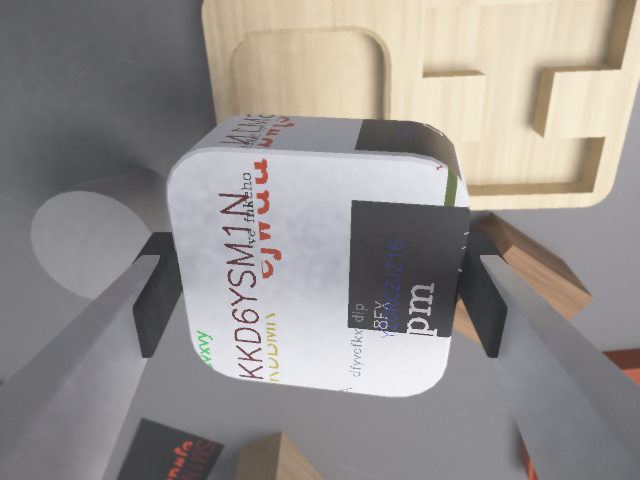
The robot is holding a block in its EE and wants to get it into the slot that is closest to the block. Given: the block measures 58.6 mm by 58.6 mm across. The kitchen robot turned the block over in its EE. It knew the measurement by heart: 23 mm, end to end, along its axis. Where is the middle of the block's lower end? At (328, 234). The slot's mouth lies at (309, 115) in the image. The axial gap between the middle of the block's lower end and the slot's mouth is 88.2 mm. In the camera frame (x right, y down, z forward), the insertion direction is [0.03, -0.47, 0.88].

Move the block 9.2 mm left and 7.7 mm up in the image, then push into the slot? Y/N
No. Tilt the block's tail end 7° right, pivoting on its leading end. Twist it 3° counterclockwise, as seen from its tail end. Then make that move, and push it straight in.
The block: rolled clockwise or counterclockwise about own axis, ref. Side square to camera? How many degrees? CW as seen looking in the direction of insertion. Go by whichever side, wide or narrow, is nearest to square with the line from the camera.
counterclockwise, 14°
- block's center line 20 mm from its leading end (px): (314, 279)
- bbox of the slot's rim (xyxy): [224, 30, 387, 188]
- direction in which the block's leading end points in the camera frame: [0.16, -0.49, 0.86]
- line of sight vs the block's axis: 30°
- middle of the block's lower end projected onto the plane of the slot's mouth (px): (332, 134)
